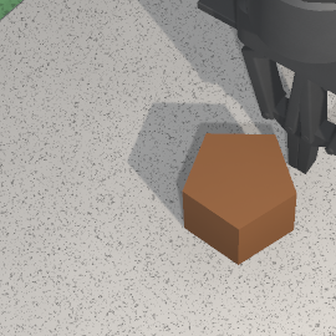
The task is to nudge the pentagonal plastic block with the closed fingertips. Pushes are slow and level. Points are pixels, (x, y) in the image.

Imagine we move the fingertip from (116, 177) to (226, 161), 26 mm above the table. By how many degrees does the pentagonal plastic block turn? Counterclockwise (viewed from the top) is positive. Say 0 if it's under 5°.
-28
